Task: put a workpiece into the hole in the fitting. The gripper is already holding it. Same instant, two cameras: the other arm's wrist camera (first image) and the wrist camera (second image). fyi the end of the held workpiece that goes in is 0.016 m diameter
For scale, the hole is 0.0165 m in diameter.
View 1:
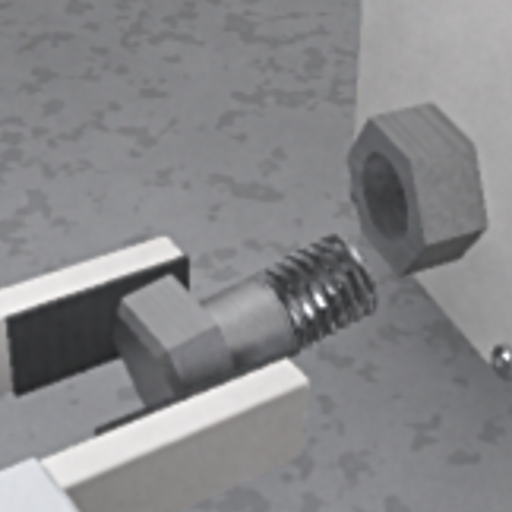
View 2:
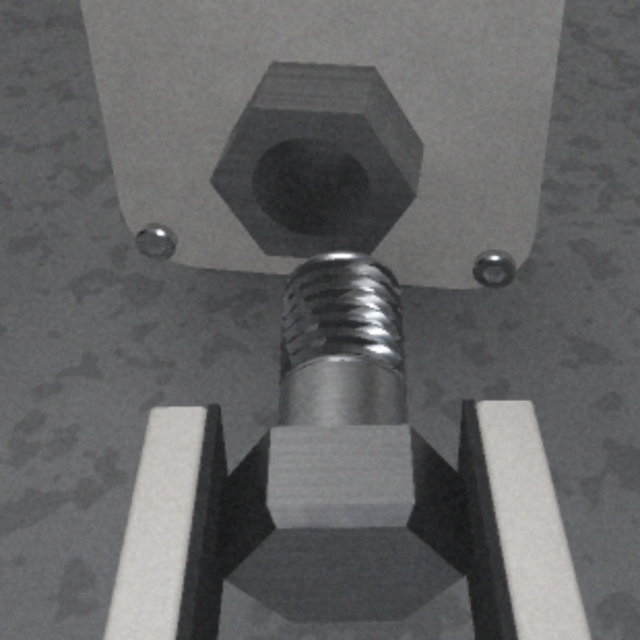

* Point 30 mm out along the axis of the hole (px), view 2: (265, 344)

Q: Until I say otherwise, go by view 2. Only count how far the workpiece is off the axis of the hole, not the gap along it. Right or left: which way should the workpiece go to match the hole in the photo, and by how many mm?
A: Left, 7.4 mm

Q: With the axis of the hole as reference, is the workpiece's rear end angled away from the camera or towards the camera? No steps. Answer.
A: Away
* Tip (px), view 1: (352, 272)
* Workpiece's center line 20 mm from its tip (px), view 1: (256, 324)
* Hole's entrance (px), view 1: (384, 198)
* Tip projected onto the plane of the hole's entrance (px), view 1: (395, 260)
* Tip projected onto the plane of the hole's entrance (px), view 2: (350, 248)

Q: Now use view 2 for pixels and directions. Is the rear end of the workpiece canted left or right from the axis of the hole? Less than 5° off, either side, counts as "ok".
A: Right

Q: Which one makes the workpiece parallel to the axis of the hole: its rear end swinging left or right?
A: Left
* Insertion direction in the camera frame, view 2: [0.16, -0.60, 0.79]
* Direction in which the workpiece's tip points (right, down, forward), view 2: [0.00, -0.69, 0.72]
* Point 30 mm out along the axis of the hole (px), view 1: (224, 241)
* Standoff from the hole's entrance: 8.4 mm

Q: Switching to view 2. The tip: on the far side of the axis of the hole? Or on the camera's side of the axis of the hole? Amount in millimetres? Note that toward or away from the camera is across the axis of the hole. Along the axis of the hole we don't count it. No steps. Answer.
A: 8.5 mm to the far side

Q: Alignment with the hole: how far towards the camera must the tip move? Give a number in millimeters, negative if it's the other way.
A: 8.5
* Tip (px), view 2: (342, 287)
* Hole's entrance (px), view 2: (311, 189)

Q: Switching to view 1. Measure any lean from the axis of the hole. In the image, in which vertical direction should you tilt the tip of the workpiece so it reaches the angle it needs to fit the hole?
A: Down

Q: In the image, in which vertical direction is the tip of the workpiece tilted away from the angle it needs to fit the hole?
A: Up

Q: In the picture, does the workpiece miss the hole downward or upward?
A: It misses downward in the picture.

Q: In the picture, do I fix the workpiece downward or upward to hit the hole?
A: Fix it upward in the picture.

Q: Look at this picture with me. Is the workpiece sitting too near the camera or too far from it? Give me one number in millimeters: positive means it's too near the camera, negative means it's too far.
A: -2.7 mm

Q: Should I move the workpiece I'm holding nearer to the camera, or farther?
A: I should move it nearer.
